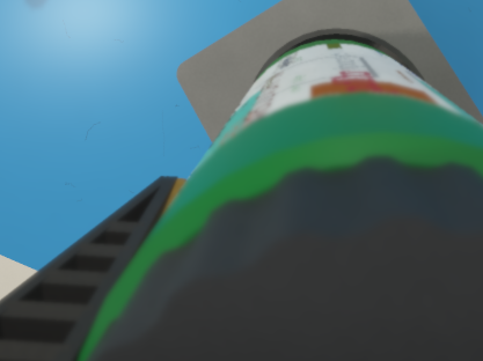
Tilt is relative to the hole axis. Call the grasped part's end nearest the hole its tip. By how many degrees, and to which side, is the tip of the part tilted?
7° to the left

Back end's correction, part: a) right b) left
b

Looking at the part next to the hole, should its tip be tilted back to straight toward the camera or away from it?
Its tip should be tilted back toward the camera.

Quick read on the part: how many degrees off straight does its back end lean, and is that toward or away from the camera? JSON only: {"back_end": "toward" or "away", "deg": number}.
{"back_end": "toward", "deg": 3}
